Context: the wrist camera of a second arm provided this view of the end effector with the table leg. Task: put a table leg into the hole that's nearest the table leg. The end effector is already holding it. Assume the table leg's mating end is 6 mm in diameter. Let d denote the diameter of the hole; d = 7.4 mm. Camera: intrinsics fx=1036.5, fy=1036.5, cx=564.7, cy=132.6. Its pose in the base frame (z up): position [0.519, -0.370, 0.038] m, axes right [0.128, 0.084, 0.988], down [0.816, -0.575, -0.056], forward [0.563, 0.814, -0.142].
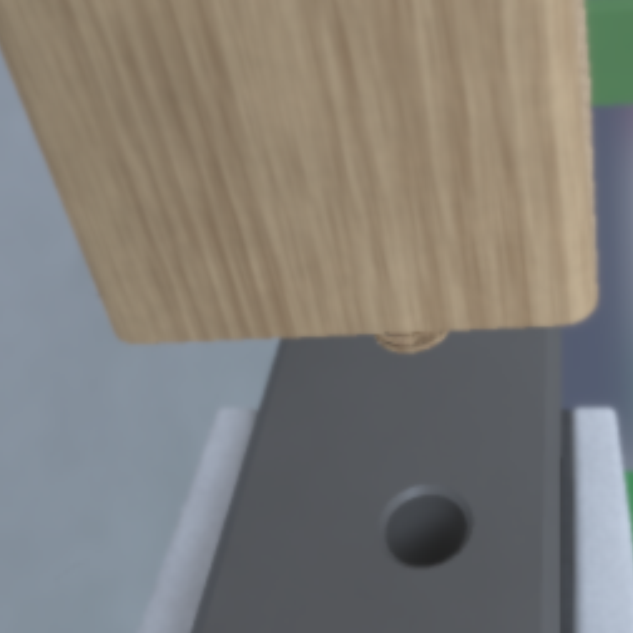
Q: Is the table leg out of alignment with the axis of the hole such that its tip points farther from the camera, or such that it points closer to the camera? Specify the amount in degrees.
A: 1° closer
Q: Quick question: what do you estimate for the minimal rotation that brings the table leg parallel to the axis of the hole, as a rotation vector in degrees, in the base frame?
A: [0, 4, 0]
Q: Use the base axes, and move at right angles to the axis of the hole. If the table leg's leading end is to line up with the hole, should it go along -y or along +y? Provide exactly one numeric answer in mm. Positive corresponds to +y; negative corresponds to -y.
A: 1.4
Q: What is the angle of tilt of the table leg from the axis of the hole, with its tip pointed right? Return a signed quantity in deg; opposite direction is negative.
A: 3
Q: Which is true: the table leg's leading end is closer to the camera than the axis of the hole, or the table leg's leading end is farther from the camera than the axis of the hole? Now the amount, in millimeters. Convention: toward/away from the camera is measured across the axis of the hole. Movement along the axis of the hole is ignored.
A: 1.7 mm closer
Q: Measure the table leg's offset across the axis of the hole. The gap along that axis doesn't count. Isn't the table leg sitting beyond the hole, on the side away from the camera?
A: No
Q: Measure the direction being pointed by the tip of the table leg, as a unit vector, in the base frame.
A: [1.00, -0.01, -0.07]
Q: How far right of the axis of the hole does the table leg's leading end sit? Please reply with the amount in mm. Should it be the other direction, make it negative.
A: 1.0
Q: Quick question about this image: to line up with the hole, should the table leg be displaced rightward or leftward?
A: It should be displaced leftward.
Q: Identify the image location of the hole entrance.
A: (425, 525)
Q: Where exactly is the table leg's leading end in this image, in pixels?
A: (413, 325)
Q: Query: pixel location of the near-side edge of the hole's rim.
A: (429, 561)
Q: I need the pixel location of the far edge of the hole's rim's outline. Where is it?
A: (421, 490)
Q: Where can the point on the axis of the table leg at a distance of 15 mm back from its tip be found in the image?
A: (380, 162)
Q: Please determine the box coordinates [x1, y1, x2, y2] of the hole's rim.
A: [384, 490, 466, 562]
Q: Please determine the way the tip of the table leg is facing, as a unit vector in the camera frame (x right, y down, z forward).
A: [0.06, 0.82, 0.57]
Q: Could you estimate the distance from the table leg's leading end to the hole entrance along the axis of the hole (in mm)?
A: 26.8
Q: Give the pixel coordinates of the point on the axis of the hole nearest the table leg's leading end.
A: (397, 311)
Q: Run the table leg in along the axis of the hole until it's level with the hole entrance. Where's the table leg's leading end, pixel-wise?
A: (438, 539)
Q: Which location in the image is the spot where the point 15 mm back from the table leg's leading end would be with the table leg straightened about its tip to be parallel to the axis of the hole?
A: (393, 163)
